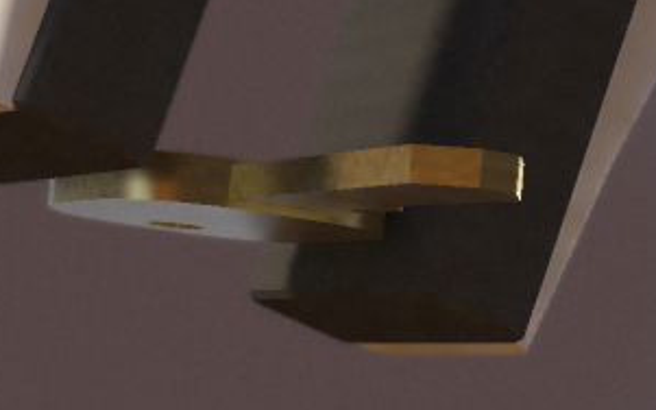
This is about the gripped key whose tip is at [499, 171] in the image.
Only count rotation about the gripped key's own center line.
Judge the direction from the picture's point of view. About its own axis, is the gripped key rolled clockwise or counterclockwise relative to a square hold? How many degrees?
counterclockwise, 15°
